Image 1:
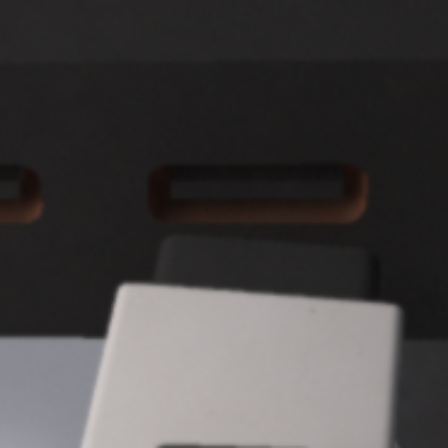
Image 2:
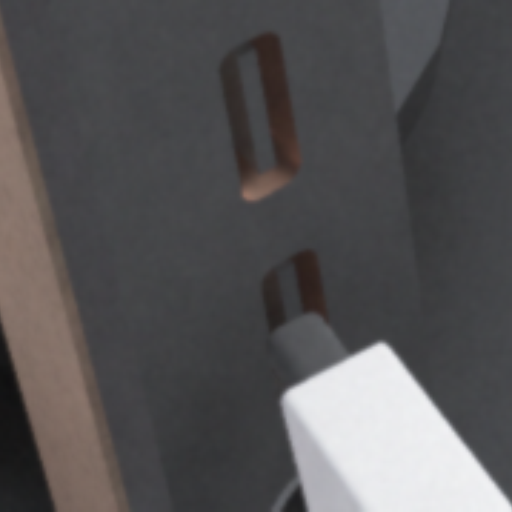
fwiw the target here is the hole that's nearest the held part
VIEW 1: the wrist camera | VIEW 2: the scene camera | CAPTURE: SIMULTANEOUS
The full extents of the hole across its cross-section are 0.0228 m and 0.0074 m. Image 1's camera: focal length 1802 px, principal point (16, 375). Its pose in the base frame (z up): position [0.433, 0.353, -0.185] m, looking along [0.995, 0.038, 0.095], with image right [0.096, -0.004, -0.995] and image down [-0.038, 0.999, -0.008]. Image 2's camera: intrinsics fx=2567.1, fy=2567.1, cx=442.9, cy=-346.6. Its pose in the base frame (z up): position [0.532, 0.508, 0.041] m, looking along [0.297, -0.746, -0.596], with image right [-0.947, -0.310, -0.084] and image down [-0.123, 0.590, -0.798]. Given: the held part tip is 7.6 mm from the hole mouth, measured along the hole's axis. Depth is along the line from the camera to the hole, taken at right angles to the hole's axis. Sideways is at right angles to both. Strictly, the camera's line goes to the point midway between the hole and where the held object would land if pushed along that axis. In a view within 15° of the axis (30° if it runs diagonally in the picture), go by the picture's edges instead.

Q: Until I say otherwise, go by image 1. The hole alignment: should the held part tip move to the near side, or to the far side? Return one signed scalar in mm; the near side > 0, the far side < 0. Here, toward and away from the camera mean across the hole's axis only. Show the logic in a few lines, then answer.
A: Image 1: leading end at (269, 266), hole at (256, 194)
Image 2: leading end at (307, 392), hole at (299, 324)
Let g be the gap along the axis, d the offset away from image 1's camera, and s the offset to the right in image 1
s ≈ 1.0 mm
In image 1 it looks 7.5 mm out along the axis: 0.56 g + 0.83 d = 7.5
In image 2 it looks 6.2 mm out along the axis: 0.81 g - 0.14 d + 0.56 s = 6.2
Solving: g = 7.6 mm, d = 3.9 mm
Answer: 3.9

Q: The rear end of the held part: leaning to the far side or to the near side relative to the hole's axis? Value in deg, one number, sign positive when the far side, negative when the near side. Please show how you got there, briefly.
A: Leading end at (269, 266)
20 mm back along its center line: (248, 402)
If it were straight, that would be at (275, 391)
The difference has a component of 11.4 px to the far side
At about 8.02 px/mm, that's 11.4 / 8.02 = 1.4 mm
Its rear end leans asin(1.4 / 20) = 4° that way, so its leading end points to the near side
Answer: 4

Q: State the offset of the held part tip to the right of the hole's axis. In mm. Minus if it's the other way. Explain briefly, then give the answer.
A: Leading end at (269, 266), hole at (256, 194)
Gap along the axis ≈ 7.6 mm
Pushed straight in, it lands at (267, 223)
Its miss has a component of 9.5 px right
Scale that way ≈ 9.55 px/mm
Offset = 9.5 / 9.55 = 1.0 mm
Answer: 1.0

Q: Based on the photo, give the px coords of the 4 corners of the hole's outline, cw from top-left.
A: (147, 164), (368, 163), (363, 223), (147, 223)

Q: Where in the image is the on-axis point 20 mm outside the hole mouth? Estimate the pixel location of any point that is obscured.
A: (261, 310)

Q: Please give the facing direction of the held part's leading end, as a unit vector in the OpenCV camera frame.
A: [0.19, -0.69, 0.70]

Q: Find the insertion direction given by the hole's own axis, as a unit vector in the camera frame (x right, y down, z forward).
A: [0.08, -0.64, 0.77]

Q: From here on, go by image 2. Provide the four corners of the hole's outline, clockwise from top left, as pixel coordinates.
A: (258, 275), (315, 242), (337, 371), (283, 404)

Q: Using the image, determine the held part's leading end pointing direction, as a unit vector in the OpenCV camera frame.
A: [-0.48, -0.39, 0.79]

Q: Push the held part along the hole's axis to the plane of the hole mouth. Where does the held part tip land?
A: (272, 348)

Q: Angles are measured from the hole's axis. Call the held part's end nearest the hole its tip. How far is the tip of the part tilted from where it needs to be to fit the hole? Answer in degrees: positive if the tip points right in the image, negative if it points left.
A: +2°

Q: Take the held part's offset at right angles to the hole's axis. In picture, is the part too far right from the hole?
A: No

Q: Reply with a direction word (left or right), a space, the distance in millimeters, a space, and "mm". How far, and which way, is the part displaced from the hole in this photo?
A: left 4.0 mm
